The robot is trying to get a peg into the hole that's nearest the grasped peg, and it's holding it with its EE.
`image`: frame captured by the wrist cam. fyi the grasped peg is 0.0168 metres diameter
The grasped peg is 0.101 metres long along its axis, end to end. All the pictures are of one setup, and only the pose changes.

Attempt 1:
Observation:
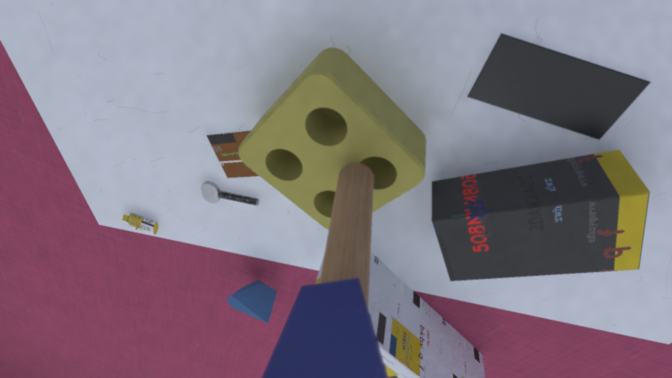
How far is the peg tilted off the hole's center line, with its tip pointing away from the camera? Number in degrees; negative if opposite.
2

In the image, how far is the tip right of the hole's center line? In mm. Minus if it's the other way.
-9

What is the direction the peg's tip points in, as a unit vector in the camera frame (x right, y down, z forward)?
[0.11, -0.62, 0.78]

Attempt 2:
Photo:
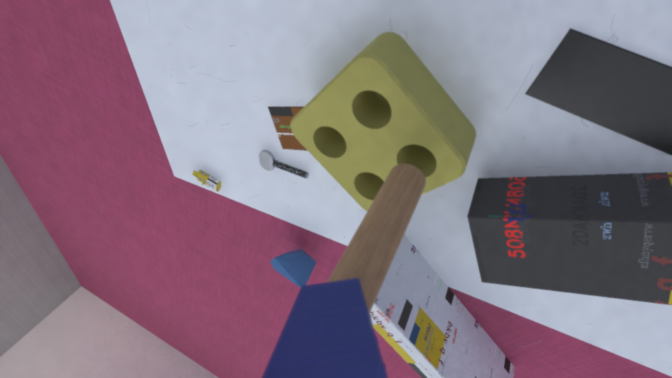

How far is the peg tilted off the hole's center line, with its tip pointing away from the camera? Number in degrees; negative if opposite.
0

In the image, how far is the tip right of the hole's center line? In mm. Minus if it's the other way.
0

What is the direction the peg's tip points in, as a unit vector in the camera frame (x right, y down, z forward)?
[0.43, -0.61, 0.67]

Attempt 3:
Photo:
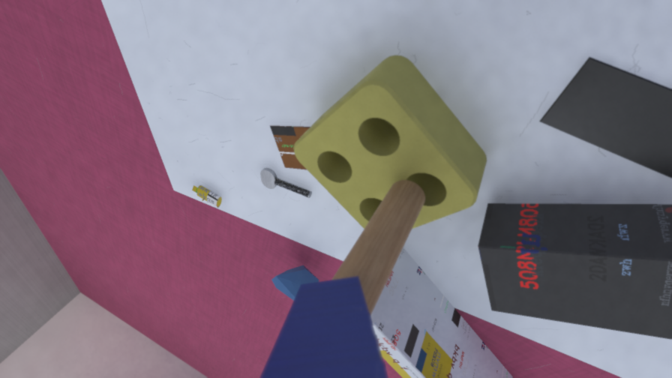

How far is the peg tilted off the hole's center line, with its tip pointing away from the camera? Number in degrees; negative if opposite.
6

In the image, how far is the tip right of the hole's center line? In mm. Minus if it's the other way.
-6

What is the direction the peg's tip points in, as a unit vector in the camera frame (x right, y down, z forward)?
[0.44, -0.52, 0.73]

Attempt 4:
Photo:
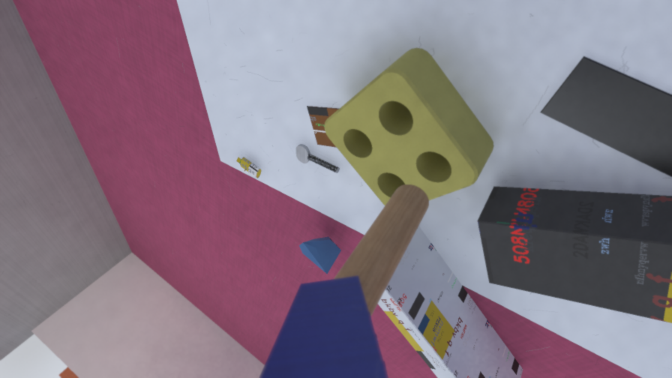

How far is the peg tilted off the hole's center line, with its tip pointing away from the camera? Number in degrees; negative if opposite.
10

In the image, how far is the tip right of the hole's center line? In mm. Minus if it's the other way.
0

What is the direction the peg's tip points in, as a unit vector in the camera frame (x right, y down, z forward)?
[0.47, -0.49, 0.74]

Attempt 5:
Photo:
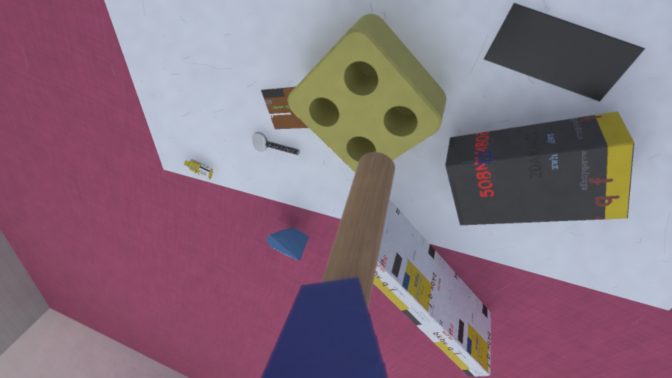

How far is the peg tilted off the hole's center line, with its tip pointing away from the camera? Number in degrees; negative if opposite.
-2

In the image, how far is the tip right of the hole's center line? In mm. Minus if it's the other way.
-3

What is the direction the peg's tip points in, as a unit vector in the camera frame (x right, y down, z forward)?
[0.24, -0.68, 0.69]
